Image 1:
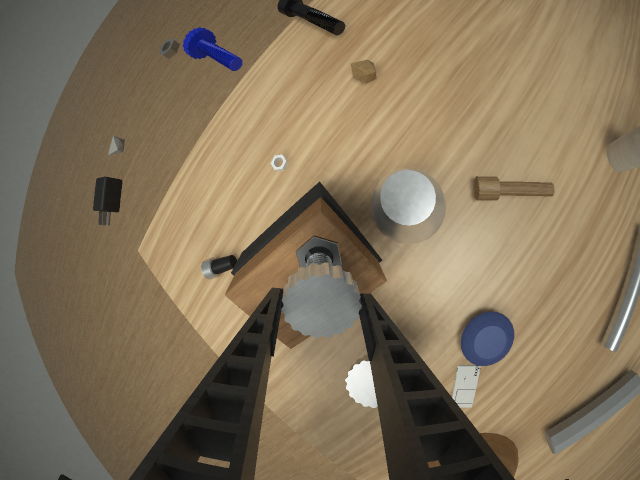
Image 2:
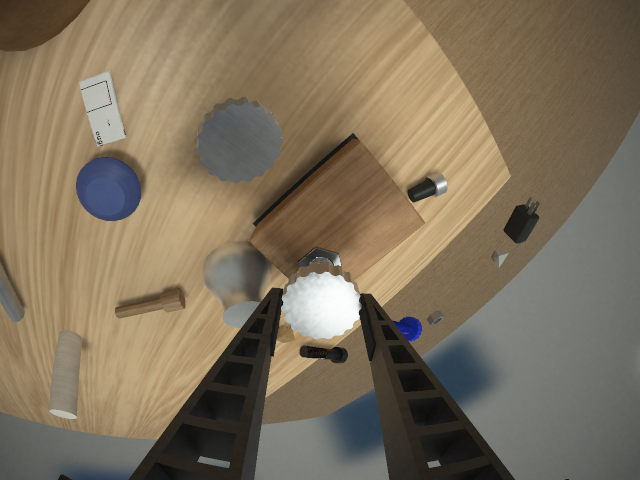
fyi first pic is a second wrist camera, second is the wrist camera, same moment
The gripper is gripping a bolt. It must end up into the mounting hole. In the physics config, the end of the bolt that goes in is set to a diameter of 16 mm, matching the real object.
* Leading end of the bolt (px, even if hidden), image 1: (319, 263)
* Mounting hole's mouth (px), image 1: (319, 259)
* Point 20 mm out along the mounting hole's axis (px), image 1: (319, 275)
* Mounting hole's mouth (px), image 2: (320, 269)
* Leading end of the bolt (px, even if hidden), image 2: (321, 268)
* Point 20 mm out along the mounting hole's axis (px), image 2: (321, 286)
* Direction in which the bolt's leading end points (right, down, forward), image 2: [0.00, -0.33, 0.95]
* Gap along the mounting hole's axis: 2.0 mm
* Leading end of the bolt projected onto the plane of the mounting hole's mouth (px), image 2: (321, 267)
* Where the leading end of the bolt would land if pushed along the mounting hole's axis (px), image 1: (319, 262)
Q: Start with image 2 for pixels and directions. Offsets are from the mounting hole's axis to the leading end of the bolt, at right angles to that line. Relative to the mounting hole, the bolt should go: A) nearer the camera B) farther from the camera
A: B
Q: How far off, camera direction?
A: 1.8 mm too close to the camera.
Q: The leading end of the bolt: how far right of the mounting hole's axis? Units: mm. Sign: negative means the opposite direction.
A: 0.2
